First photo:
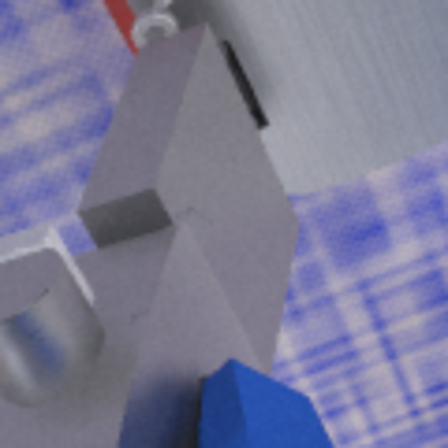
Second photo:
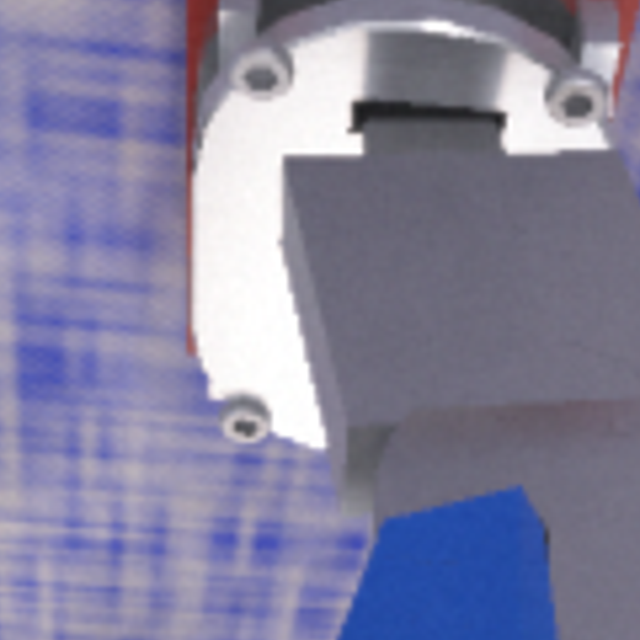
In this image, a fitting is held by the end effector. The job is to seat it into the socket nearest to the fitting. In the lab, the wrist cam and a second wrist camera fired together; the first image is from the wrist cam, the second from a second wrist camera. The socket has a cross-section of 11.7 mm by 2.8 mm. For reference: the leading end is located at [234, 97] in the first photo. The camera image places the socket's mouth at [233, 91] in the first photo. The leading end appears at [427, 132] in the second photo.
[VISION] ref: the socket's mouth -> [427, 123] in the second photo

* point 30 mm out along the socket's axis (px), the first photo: [263, 251]
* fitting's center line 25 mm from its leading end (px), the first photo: [200, 218]
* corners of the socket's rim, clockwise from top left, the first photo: [202, 57], [224, 46], [263, 123], [242, 133]
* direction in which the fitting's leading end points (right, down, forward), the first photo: [0.18, -0.72, 0.67]
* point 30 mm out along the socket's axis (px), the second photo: [433, 409]
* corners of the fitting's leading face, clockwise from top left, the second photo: [364, 121], [491, 119], [488, 143], [362, 145]
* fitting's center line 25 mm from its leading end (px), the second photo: [488, 320]
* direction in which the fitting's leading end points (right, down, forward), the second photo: [-0.22, -0.75, 0.63]
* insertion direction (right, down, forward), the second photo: [-0.04, -0.87, 0.49]
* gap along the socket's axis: 0.0011 m
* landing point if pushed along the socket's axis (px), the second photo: [427, 122]
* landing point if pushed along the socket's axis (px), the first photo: [233, 91]

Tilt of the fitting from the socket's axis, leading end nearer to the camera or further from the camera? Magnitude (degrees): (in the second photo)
11 degrees further

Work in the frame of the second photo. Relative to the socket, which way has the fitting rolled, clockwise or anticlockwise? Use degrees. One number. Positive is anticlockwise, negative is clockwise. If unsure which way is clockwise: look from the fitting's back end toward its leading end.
0

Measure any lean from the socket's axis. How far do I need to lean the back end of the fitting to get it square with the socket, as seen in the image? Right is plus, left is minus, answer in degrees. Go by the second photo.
-10°

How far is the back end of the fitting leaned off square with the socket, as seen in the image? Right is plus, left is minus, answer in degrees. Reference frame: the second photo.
10°
